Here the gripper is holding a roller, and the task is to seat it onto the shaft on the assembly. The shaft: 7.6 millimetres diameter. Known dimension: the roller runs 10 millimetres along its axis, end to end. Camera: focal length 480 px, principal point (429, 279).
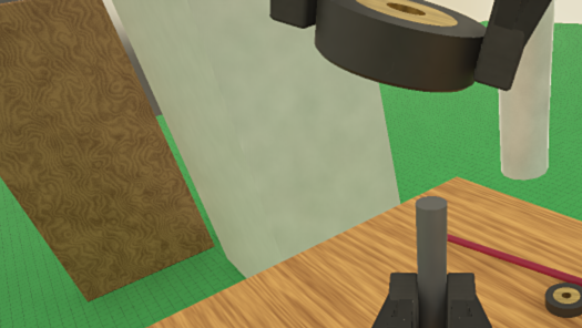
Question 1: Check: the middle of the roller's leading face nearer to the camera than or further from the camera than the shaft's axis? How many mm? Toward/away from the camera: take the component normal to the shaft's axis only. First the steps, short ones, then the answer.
Leading end at (396, 63), shaft at (431, 202)
Gap along the axis ≈ 29.8 mm
Pushed straight on, it lands at (402, 196)
Its miss has a component of 7.0 px further from the camera
Scale that way ≈ 1.82 px/mm
Offset = 7.0 / 1.82 = 3.8 mm
Answer: 3.8 mm further

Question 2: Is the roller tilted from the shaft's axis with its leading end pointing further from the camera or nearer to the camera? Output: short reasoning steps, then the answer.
If it were straight, the roller would be seen about 80° from end-on
It's seen about 76° from end-on
Its back end leans 80 - 76 = 4° nearer to the camera, so its leading end points further from the camera
Answer: Further

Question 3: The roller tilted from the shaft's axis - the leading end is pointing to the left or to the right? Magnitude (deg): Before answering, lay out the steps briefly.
Leading end at (396, 63)
10 mm back along its center line: (406, 9)
If it were straight, that would be at (393, 7)
The difference has a component of 12.1 px to the right
At about 5.19 px/mm, that's 12.1 / 5.19 = 2.3 mm
Its back end leans asin(2.3 / 10) = 13° that way, so its leading end points to the left
Answer: 13 degrees left

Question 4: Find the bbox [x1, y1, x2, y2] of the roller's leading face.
[314, 36, 474, 94]

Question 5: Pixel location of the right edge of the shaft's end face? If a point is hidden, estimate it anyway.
(447, 202)

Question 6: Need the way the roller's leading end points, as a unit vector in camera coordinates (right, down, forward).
[-0.22, 0.77, 0.60]

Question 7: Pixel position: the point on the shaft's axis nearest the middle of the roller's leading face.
(430, 66)
